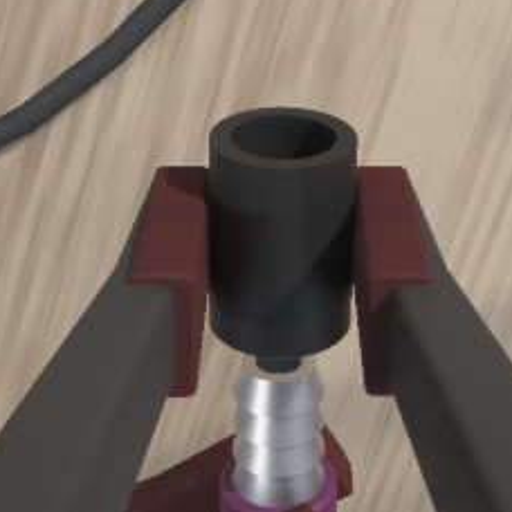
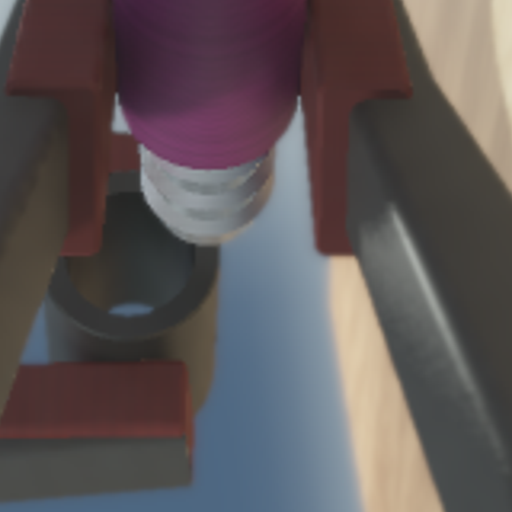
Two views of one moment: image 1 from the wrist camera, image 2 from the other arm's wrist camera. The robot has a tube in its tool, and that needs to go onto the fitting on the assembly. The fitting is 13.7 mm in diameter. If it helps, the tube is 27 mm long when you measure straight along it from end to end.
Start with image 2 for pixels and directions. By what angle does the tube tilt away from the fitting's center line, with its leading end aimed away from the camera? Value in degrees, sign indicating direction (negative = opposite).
-0.9
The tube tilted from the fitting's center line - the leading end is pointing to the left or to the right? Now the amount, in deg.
0.8° right
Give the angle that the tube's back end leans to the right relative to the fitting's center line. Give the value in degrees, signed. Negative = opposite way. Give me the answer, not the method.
-0.8
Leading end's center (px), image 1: [279, 319]
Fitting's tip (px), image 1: [278, 360]
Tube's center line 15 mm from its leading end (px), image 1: [281, 220]
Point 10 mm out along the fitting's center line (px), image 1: [279, 299]
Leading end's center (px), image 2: [130, 251]
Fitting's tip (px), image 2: [207, 197]
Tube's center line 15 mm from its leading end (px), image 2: [131, 315]
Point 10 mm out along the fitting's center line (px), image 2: [207, 245]
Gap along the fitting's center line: 11.7 mm
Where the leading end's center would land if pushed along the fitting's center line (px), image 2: [127, 195]
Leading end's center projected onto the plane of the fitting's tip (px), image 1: [279, 394]
